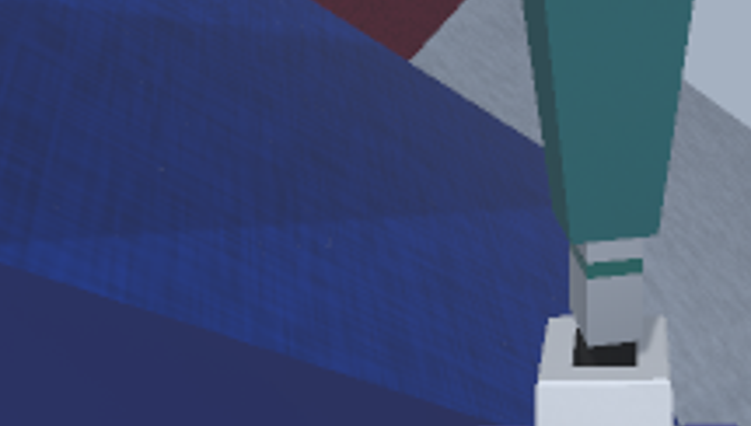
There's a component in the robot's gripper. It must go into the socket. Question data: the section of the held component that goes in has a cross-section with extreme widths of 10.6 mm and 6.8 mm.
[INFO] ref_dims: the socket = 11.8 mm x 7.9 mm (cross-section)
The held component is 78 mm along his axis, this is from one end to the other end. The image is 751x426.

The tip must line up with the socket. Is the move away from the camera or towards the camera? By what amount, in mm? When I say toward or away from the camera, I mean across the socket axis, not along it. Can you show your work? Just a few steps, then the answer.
Tip at (604, 325), socket at (605, 346)
Gap along the axis ≈ 3.1 mm
Pushed straight in, it lands at (605, 351)
Its miss has a component of 5.0 px towards the camera
Scale that way ≈ 3.42 px/mm
Offset = 5.0 / 3.42 = 1.5 mm
Answer: away, 1.5 mm
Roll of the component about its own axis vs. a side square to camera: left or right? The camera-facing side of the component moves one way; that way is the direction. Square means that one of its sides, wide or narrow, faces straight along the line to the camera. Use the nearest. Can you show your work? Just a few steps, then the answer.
Across its tip, its midline runs from (579, 328) to (630, 322)
Square to the camera, that would run from (578, 325) to (630, 325)
So it's rolled about 13° right
Answer: right
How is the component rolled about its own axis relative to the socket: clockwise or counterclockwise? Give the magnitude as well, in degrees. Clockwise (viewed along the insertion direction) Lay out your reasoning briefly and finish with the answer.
Across its tip, its midline runs from (579, 328) to (630, 322)
Matched to the socket, that would run from (578, 325) to (631, 325)
So it's rolled about 15° counterclockwise
Answer: counterclockwise, 15 degrees
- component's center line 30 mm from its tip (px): (603, 82)
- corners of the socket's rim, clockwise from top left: (576, 327), (637, 326), (638, 366), (571, 367)
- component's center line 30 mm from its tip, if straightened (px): (603, 80)
